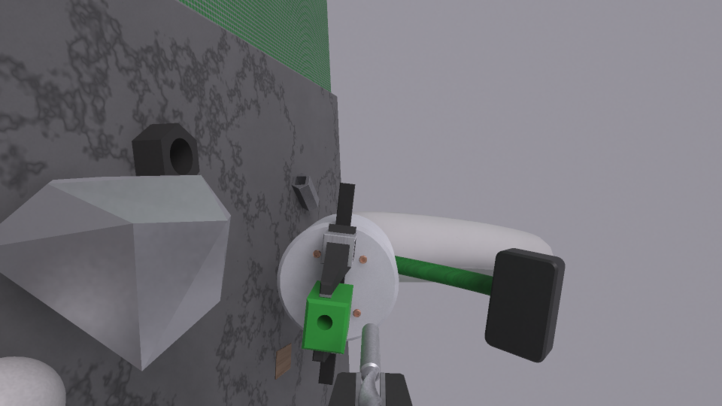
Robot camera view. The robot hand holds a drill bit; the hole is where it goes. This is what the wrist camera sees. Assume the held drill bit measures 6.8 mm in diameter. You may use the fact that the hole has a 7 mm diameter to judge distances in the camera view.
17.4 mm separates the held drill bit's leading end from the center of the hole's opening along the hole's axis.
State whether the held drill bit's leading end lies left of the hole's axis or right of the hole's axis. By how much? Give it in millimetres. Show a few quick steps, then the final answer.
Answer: Leading end at [370, 330], hole at [324, 322]
Gap along the axis ≈ 17.4 mm
Pushed straight in, it lands at [371, 314]
Its miss has a component of 44.0 px right
Scale that way ≈ 2.28 px/mm
Offset = 44.0 / 2.28 = 19.3 mm
Answer: Right, 19.3 mm
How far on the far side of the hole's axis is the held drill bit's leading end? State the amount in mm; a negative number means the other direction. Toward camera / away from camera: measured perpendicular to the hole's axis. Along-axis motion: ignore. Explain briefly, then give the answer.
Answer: Leading end at [370, 330], hole at [324, 322]
Gap along the axis ≈ 17.4 mm
Pushed straight in, it lands at [371, 314]
Its miss has a component of 17.9 px towards the camera
Scale that way ≈ 2.22 px/mm
Offset = 17.9 / 2.22 = 8.1 mm
Answer: -8.1
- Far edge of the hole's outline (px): [323, 330]
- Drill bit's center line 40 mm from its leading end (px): [370, 394]
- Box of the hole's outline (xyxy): [316, 314, 332, 330]
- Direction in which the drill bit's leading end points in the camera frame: [0.03, -0.12, 0.99]
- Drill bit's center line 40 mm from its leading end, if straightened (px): [368, 387]
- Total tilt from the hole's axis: 3 deg
